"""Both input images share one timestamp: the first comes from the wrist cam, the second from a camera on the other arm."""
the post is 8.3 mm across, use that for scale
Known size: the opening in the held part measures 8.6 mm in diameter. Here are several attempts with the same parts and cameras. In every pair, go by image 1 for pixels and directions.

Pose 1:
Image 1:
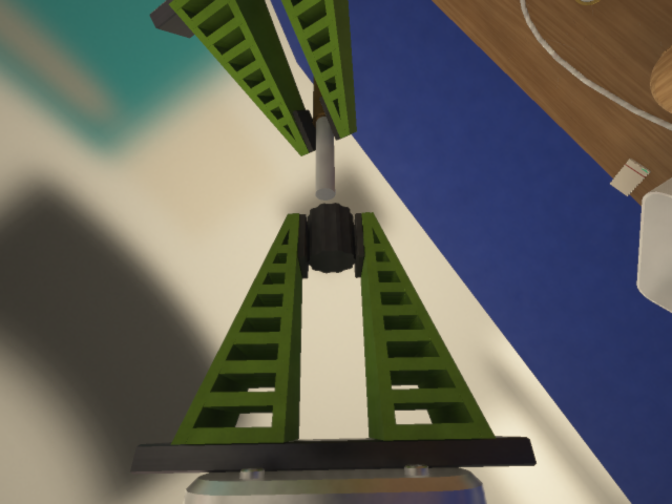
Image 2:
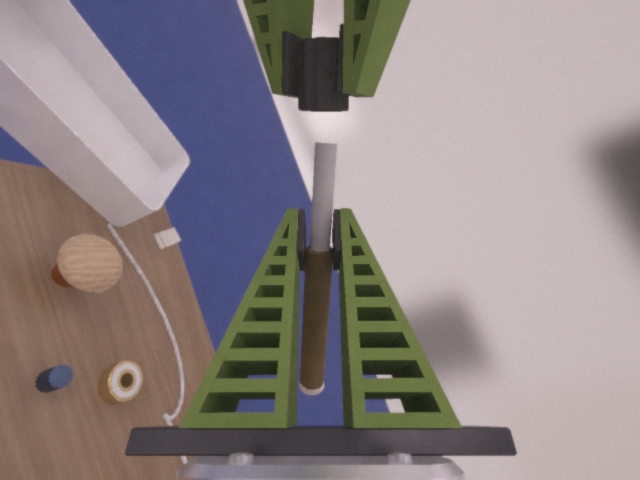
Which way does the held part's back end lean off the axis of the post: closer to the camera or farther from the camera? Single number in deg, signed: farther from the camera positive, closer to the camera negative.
-3
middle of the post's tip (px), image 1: (325, 194)

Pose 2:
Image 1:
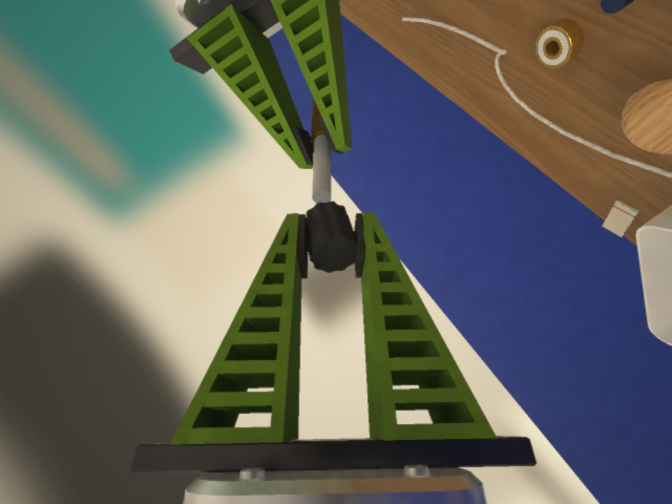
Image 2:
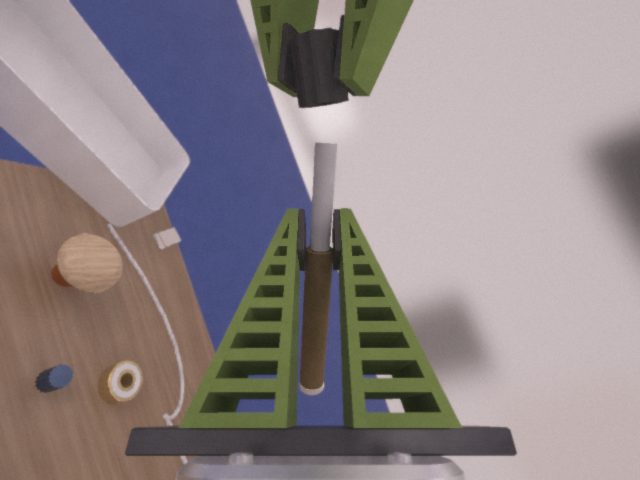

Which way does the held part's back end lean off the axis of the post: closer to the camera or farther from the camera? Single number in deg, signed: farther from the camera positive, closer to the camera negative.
-7
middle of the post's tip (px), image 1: (321, 197)

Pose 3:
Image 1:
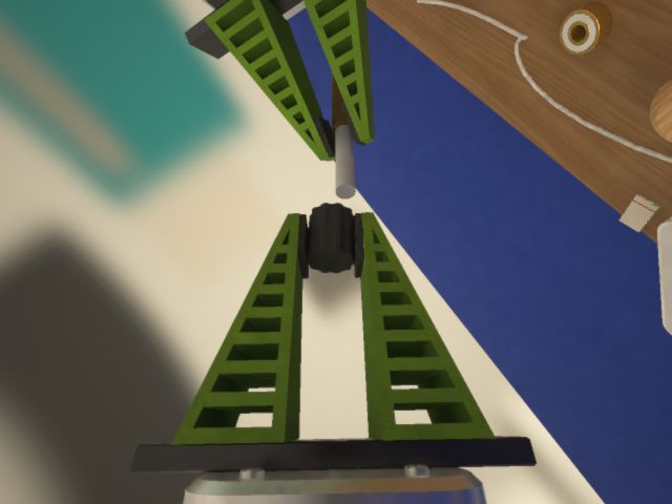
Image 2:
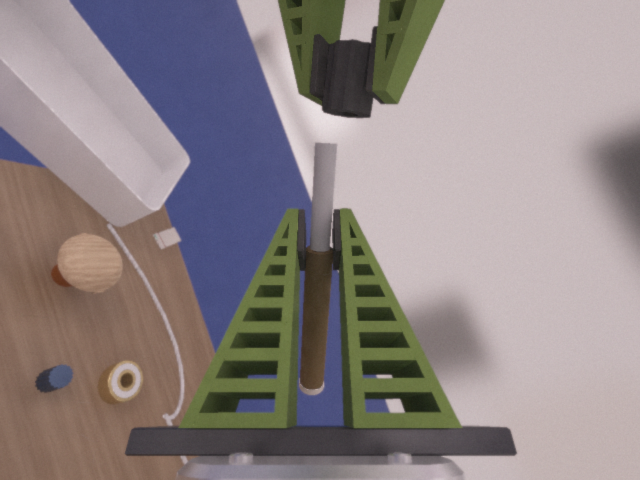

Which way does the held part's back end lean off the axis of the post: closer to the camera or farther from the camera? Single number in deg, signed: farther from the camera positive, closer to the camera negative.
+4
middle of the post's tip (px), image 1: (345, 191)
